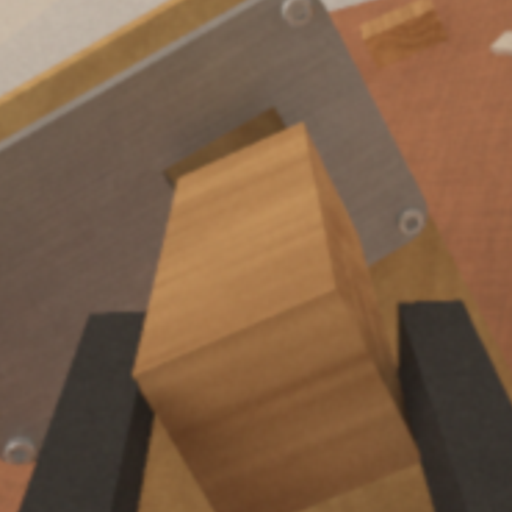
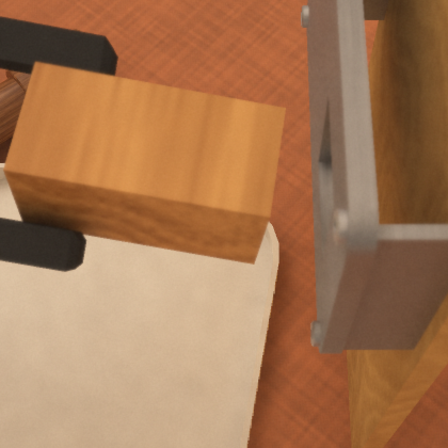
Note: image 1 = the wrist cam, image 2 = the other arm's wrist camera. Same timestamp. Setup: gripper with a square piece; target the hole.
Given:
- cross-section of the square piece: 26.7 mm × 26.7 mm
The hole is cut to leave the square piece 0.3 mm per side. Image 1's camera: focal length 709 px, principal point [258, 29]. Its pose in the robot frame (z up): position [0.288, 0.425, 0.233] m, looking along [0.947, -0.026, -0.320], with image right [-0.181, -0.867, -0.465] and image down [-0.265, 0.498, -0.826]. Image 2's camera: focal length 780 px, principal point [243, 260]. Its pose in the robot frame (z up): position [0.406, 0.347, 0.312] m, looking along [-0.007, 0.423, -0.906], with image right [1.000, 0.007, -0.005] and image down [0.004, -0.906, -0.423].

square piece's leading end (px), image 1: [269, 207]
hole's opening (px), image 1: [248, 188]
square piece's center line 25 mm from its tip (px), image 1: [273, 280]
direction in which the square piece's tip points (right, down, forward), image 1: [-0.01, -0.23, 0.97]
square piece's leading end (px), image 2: [269, 189]
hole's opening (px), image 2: [325, 180]
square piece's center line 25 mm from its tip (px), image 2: [160, 169]
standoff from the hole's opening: 12.9 mm
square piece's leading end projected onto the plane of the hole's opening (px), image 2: [326, 189]
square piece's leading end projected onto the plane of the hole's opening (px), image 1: [257, 177]
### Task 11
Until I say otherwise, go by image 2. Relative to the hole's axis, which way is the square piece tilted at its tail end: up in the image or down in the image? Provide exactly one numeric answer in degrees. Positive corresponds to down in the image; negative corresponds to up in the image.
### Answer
-10
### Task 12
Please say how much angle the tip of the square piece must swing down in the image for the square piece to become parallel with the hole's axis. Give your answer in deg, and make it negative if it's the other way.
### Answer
-10
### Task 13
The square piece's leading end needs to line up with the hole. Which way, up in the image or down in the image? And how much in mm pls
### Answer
2.0 mm up
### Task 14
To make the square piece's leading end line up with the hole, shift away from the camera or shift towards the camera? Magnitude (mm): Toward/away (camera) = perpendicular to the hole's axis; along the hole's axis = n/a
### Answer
2.5 mm away
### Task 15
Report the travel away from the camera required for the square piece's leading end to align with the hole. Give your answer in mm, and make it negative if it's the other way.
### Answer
2.5
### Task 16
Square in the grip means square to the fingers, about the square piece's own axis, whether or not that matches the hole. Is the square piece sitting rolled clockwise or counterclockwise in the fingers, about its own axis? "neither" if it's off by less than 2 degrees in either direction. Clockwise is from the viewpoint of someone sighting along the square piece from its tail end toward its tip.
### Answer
counterclockwise
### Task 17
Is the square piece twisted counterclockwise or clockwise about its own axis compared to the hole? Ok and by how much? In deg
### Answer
3 degrees clockwise
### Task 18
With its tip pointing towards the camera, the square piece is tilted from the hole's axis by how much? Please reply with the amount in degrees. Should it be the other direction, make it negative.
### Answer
-2
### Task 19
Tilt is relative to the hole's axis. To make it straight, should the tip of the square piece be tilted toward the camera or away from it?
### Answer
The tip should be tilted 2° toward the camera.
